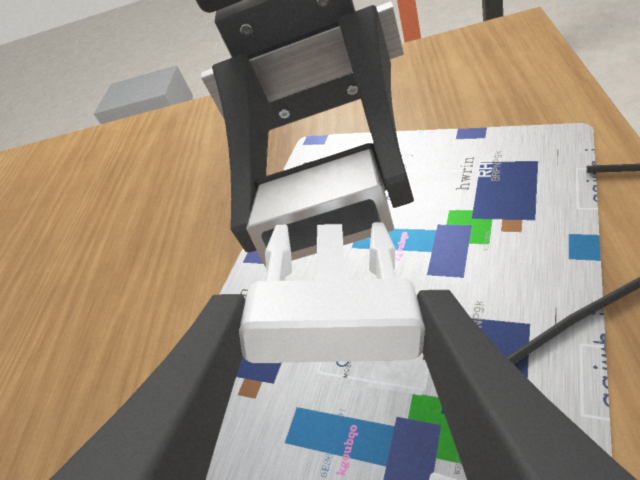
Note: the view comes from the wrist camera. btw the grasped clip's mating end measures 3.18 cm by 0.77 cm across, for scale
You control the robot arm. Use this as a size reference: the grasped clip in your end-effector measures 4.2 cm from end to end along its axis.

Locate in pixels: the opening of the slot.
(320, 229)

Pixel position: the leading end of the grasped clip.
(329, 236)

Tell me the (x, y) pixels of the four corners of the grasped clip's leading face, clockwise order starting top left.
(275, 224), (384, 222), (383, 247), (277, 249)

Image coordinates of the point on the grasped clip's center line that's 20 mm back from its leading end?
(330, 279)

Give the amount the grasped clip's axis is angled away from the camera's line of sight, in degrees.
29.9 degrees

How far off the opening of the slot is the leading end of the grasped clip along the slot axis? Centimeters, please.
0.53 cm

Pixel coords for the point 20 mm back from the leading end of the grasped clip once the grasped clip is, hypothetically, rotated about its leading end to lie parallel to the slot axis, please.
(330, 279)

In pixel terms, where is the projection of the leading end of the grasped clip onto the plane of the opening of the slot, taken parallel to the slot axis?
(329, 226)

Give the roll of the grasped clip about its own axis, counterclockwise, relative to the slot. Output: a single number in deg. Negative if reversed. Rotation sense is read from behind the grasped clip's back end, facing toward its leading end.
-17.7

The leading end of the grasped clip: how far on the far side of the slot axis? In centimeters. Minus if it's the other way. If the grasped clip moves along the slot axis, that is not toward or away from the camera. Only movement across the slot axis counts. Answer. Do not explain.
-0.07

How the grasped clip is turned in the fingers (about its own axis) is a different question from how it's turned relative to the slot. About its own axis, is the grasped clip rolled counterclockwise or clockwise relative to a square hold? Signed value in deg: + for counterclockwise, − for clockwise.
0.0

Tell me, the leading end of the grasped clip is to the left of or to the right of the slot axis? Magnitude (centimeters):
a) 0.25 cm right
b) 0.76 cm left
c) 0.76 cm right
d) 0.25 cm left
a

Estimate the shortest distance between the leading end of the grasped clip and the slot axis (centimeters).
0.26 cm
